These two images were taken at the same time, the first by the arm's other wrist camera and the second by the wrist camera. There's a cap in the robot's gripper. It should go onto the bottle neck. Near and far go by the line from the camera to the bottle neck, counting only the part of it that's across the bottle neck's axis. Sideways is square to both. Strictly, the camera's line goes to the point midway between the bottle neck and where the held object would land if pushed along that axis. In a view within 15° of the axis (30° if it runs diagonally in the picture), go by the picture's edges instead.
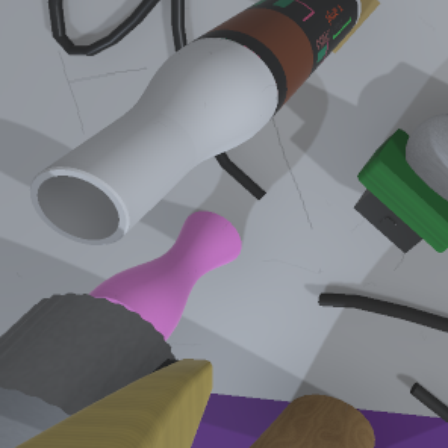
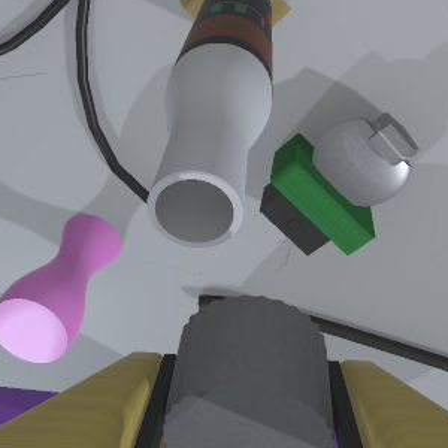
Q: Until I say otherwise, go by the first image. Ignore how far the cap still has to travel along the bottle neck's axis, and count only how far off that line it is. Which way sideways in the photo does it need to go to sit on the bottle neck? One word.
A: left
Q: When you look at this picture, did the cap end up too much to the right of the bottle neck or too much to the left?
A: right
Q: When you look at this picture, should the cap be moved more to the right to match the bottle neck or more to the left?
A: left
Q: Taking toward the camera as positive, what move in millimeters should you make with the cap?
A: 2 mm
